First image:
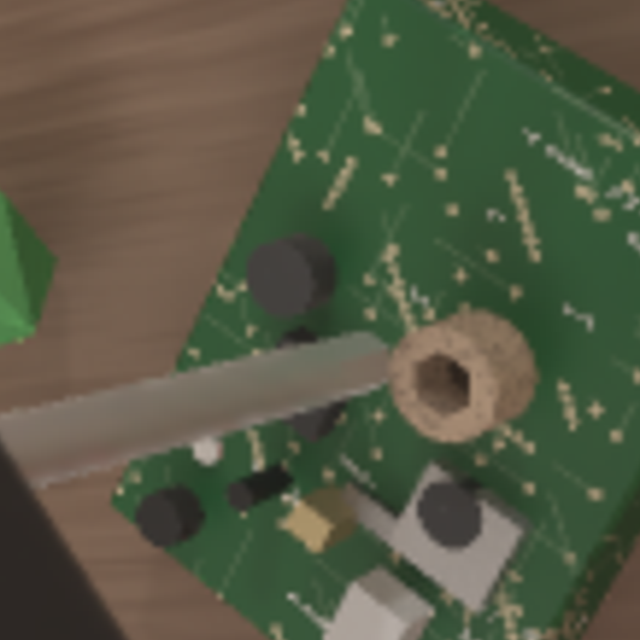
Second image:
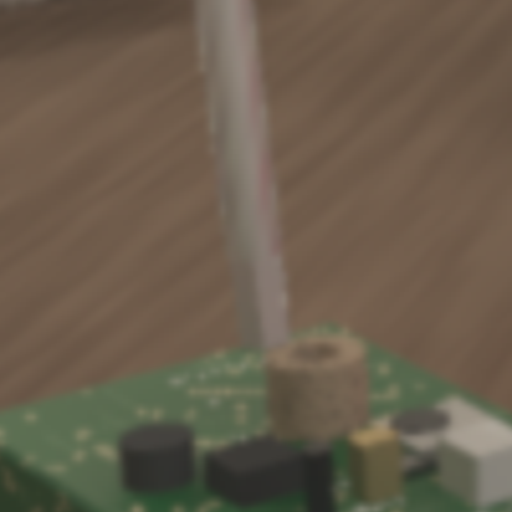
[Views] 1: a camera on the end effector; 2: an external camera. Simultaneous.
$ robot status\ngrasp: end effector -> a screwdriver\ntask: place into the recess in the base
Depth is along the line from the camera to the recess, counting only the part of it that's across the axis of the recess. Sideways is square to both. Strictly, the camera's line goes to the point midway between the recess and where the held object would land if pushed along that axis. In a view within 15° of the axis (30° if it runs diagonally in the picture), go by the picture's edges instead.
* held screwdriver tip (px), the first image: (368, 360)
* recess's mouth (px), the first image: (442, 384)
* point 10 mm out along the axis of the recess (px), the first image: (388, 408)
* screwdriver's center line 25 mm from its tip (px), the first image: (226, 397)
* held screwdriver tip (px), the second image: (266, 344)
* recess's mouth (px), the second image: (315, 352)
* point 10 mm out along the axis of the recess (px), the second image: (309, 264)
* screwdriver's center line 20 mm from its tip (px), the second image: (243, 162)
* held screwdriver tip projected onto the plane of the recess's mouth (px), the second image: (268, 369)
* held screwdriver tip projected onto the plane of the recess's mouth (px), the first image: (383, 354)

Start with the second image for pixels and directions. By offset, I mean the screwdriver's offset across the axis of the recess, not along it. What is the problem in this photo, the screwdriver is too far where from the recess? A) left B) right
A

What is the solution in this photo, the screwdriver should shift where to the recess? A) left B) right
B

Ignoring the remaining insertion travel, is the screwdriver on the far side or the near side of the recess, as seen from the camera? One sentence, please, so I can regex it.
It is on the near side.

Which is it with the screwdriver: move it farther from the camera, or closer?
Move it farther from the camera, 3.8 mm.

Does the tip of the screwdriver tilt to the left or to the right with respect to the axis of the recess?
right

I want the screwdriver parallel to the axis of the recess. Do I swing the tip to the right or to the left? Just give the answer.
left

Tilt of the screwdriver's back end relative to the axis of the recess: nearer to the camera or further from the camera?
further

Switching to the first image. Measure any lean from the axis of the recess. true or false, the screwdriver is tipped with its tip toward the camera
false

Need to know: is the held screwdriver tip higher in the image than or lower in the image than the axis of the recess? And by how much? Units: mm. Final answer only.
4.5 mm higher
